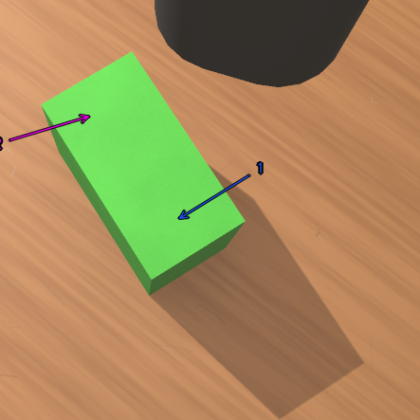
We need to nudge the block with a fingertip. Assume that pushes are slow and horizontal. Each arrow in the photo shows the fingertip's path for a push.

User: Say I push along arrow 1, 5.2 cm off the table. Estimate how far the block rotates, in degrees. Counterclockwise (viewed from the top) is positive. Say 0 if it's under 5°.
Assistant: -32
